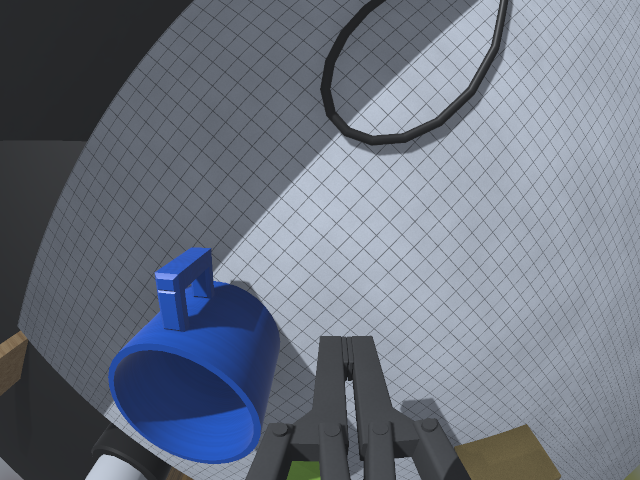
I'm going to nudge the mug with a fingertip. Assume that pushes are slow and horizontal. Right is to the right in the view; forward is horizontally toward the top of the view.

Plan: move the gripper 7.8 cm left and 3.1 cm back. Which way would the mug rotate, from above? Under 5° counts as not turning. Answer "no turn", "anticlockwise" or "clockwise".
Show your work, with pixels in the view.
The push goes from [345, 346] to [186, 389].
In the view, it goes mostly left.
The center of mass is at [205, 355]. Projected to the push's height, it's at [184, 390].
The push's line passes through the center of mass.
Pushing left, through the center of mass, slides it with almost no turn.
Answer: no turn

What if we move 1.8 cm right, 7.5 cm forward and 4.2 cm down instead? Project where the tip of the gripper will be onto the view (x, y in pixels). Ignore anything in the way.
[379, 163]

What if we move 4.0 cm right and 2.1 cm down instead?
[422, 320]

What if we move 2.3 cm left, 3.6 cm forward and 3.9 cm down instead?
[297, 240]

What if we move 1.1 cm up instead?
[347, 360]

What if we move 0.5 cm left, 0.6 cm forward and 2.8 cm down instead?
[332, 305]

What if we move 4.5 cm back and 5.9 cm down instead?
[338, 355]

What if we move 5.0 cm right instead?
[455, 340]
